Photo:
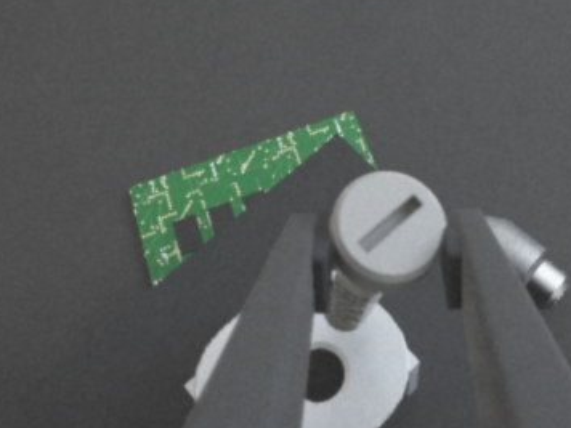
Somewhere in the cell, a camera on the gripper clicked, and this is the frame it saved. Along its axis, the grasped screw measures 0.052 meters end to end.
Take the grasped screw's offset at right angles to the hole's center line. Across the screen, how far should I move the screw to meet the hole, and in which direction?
5.8 mm to the left
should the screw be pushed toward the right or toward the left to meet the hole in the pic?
toward the left
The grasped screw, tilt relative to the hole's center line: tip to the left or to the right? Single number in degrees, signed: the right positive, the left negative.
-11
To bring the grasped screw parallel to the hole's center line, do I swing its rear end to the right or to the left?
Left
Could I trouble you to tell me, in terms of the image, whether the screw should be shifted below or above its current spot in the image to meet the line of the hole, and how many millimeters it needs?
Below, 11.3 mm
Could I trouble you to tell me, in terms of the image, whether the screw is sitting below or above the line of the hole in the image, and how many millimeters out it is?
Above, 11.3 mm
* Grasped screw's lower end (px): (345, 309)
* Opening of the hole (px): (318, 374)
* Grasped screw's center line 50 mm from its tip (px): (388, 228)
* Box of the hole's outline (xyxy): [292, 347, 344, 401]
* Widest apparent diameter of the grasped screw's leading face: 45 px
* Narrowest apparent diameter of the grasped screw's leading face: 44 px
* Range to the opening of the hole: 19.4 cm
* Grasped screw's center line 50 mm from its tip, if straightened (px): (329, 227)
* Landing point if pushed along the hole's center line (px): (347, 321)
